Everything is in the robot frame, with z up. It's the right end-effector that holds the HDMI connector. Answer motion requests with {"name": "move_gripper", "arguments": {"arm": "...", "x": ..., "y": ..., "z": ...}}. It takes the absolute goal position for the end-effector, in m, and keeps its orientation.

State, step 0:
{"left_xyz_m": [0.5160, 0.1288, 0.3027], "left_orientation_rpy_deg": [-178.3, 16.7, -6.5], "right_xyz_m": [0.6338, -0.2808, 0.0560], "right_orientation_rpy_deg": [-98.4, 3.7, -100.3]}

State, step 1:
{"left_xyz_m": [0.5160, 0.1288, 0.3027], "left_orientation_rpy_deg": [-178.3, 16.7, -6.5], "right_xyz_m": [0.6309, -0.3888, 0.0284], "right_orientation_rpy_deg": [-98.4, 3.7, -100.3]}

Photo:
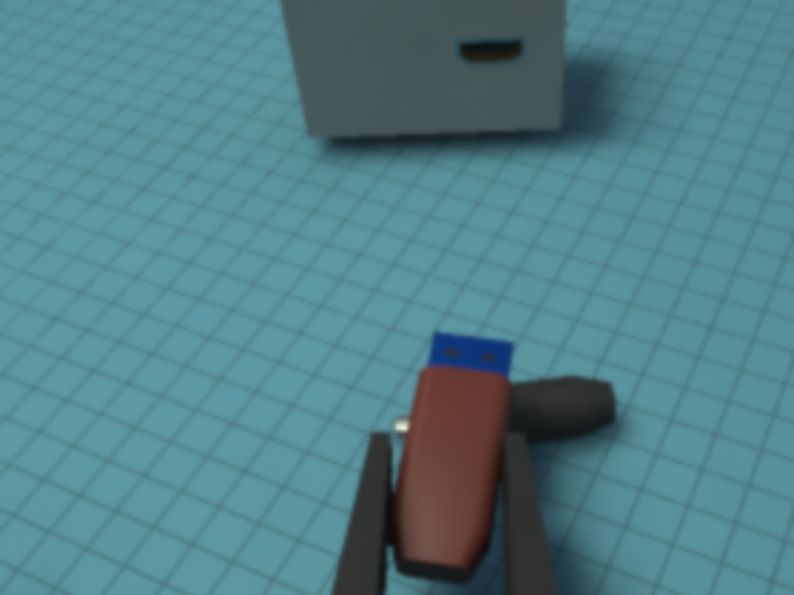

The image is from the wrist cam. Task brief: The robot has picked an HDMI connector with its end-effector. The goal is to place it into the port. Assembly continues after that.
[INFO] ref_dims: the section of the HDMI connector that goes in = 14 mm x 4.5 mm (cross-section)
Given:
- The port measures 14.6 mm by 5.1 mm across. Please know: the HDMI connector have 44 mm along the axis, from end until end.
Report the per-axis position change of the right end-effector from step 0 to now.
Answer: [-0.0029, -0.1080, -0.0276]
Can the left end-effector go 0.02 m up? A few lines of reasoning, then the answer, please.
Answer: Now at [0.5160, 0.1288, 0.3027]
Move by [0.0000, 0.0000, 0.0200]
x: 0.5160 + 0.0000 = 0.5160
y: 0.1288 + 0.0000 = 0.1288
z: 0.3027 + 0.0200 = 0.3227
Answer: {"name": "move_gripper", "arguments": {"arm": "left", "x": 0.5160, "y": 0.1288, "z": 0.3227}}
